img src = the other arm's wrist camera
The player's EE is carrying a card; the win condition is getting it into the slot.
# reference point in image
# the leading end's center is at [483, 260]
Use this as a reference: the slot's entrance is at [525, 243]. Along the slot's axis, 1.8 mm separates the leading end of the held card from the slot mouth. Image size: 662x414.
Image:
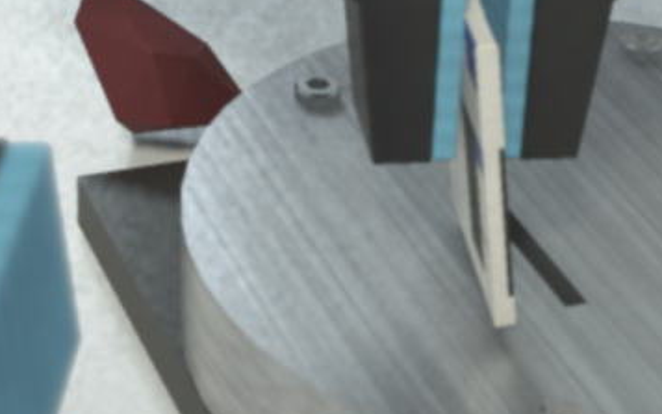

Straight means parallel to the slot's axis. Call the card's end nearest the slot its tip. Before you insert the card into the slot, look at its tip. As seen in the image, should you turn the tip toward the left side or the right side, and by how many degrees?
The left side, 9 degrees

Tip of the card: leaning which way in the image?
Right

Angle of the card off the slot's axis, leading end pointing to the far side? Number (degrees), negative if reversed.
2

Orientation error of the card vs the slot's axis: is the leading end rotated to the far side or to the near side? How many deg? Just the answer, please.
2 degrees to the far side

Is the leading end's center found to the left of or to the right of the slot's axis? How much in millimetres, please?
4.3 mm left

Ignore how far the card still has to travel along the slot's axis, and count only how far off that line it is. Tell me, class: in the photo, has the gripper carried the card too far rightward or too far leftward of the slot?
It has carried it too far leftward.

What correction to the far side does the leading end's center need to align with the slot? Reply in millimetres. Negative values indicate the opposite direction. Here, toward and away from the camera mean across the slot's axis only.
7.1

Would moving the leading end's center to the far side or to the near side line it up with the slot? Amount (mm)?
7.1 mm to the far side

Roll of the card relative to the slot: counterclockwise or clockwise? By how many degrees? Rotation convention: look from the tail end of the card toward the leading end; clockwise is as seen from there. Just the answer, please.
14 degrees clockwise

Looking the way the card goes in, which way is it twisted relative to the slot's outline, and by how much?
Clockwise, 14°
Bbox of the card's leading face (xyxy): [452, 199, 515, 328]
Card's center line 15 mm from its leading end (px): [473, 139]
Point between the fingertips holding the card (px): [463, 129]
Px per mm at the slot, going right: 9.2
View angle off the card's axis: 55 degrees
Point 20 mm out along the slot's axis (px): [545, 81]
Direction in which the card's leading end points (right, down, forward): [0.05, 0.80, 0.59]
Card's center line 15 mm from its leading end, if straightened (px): [496, 137]
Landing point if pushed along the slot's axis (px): [481, 274]
